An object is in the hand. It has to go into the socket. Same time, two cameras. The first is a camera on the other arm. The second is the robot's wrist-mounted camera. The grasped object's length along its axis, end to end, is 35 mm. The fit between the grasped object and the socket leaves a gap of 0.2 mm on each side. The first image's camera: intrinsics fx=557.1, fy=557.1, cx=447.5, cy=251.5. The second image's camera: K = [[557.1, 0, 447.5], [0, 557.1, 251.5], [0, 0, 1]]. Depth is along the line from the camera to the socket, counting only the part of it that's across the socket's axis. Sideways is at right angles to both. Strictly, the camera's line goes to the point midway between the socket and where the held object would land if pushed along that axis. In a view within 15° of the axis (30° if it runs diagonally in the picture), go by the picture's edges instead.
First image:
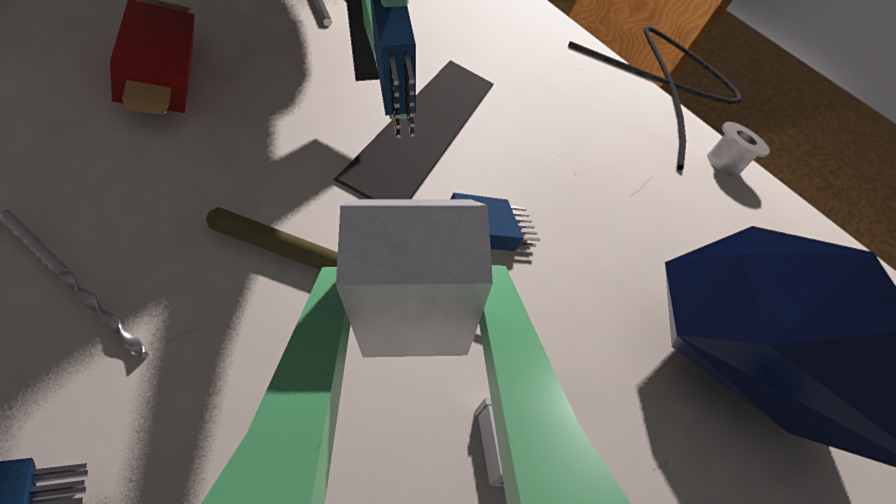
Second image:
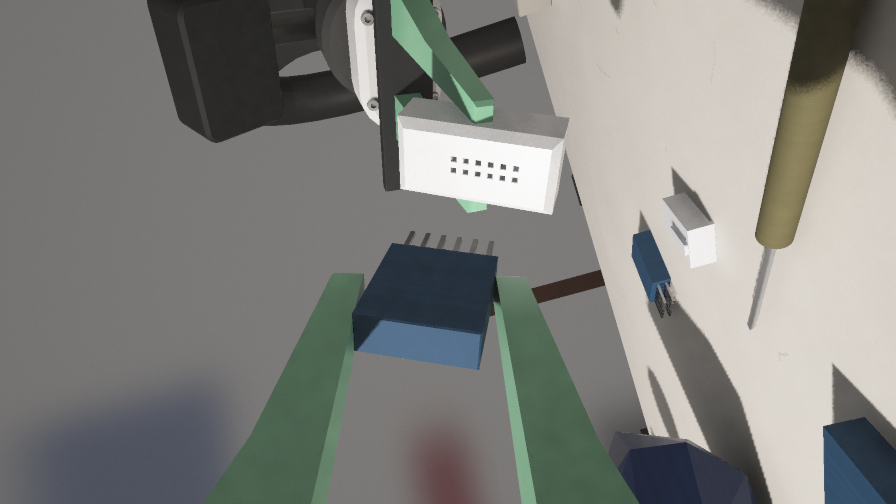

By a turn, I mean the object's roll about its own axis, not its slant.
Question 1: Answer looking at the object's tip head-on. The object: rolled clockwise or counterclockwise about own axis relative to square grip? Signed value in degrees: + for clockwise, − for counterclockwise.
-1

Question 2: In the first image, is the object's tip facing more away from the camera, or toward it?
Toward

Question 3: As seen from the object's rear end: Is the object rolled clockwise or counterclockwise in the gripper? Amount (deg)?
Clockwise, 1 degree
